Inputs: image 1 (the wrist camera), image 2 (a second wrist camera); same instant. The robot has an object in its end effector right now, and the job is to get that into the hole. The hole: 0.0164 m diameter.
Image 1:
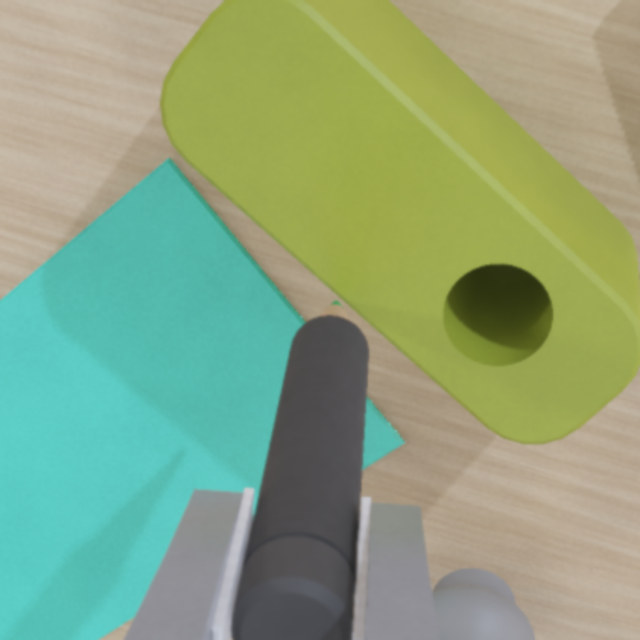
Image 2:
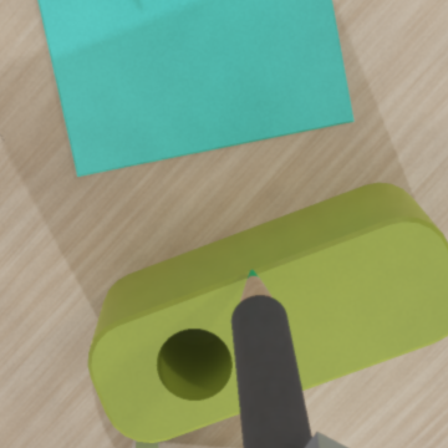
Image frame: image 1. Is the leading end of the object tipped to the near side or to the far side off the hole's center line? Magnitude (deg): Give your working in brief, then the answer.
If it were straight, the object would be seen about 23° from end-on
It's seen about 17° from end-on
Its rear end leans 23 - 17 = 6° to the near side, so its leading end points to the far side
So: 6 deg to the far side

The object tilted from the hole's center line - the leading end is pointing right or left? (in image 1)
Left

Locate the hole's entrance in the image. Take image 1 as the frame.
(497, 315)

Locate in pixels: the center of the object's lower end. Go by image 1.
(336, 303)

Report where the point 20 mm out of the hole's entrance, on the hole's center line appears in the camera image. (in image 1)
(489, 370)

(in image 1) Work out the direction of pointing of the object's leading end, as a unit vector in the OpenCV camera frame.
[0.08, -0.45, 0.89]

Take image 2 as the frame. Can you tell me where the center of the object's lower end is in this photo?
(252, 271)

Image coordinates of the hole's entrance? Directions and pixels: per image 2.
(194, 364)

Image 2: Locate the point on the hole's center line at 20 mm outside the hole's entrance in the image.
(193, 400)

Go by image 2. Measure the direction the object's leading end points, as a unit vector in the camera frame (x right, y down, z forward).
[0.00, -0.31, 0.95]

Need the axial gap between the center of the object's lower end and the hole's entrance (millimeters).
1.1

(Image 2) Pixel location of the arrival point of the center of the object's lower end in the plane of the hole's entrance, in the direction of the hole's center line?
(251, 270)

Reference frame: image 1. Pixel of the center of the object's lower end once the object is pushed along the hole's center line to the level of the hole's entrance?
(337, 301)

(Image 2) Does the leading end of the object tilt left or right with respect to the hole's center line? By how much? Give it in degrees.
1 deg left

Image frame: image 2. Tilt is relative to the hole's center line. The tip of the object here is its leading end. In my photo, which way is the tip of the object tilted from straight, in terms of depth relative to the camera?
Toward the camera

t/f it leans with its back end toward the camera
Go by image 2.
false
